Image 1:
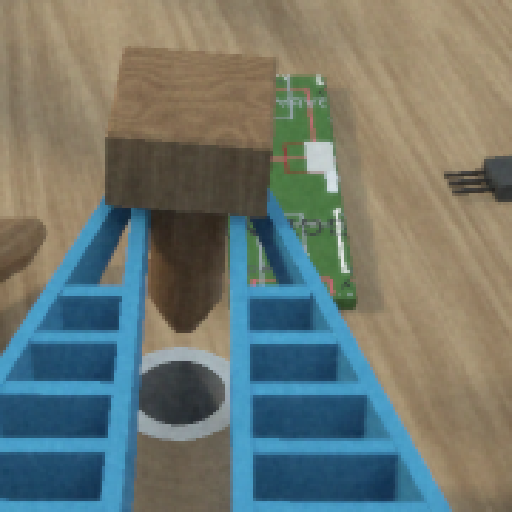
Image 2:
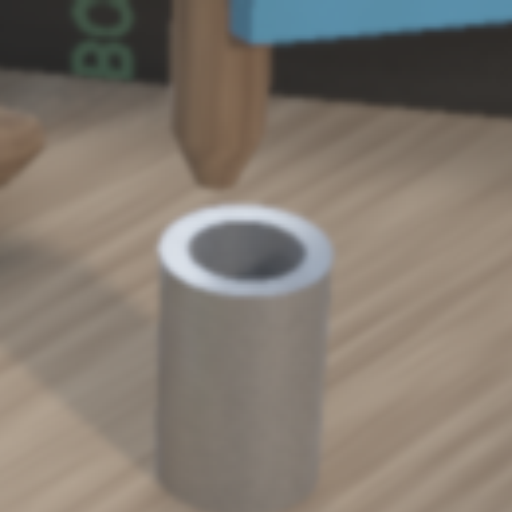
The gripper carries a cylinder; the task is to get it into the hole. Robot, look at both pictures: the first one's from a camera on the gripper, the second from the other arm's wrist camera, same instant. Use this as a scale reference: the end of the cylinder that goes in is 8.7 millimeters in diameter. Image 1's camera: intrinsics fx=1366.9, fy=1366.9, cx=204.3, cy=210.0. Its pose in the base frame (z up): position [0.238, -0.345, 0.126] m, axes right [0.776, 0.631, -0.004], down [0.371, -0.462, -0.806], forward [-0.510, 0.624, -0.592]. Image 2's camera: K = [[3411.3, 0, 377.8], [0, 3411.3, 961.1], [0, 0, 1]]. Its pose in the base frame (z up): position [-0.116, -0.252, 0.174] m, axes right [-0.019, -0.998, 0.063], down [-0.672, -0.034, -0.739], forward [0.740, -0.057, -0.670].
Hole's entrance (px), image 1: (179, 392)
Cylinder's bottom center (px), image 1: (183, 322)
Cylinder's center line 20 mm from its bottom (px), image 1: (190, 189)
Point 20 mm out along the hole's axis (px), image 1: (176, 261)
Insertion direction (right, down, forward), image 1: [0.00, 0.81, 0.59]
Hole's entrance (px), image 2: (246, 250)
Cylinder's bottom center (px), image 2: (215, 181)
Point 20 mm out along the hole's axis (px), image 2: (255, 50)
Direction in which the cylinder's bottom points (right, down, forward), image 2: [-0.07, 0.78, 0.62]
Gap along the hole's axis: 8.0 mm
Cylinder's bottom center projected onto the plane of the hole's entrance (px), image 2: (212, 259)
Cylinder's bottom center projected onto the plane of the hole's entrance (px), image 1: (184, 371)

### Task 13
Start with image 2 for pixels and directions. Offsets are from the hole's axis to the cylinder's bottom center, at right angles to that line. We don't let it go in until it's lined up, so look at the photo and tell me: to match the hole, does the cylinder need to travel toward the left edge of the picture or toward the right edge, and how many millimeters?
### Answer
Toward the right edge, 3.1 mm

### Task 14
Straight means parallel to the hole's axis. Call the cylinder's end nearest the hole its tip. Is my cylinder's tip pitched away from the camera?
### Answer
No.

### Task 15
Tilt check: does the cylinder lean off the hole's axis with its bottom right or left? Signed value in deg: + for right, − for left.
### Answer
0

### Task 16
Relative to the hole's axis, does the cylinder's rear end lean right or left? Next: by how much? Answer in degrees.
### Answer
0 deg

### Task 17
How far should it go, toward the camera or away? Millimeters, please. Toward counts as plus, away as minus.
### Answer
-1.8 mm

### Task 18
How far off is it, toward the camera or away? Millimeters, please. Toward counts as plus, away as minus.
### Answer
+1.8 mm

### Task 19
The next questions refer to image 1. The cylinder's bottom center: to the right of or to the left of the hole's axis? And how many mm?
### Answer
0.6 mm right

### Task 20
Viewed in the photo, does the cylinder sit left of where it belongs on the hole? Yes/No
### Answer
No
